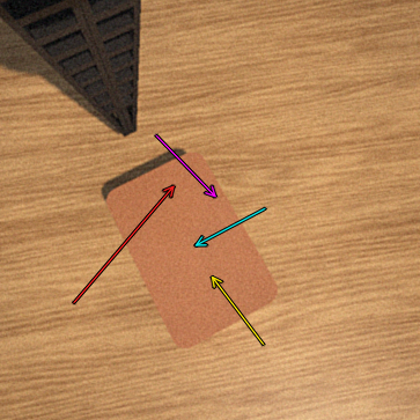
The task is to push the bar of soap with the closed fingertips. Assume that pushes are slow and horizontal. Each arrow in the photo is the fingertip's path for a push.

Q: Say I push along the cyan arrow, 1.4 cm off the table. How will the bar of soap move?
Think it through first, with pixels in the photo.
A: The push goes from (265, 208) to (196, 245).
In the photo, it goes mostly left.
The center of mass is at (190, 247).
The push's line passes through the center of mass.
Pushing left, through the center of mass, slides it with almost no turn.
Answer: It slides along with almost no turn.
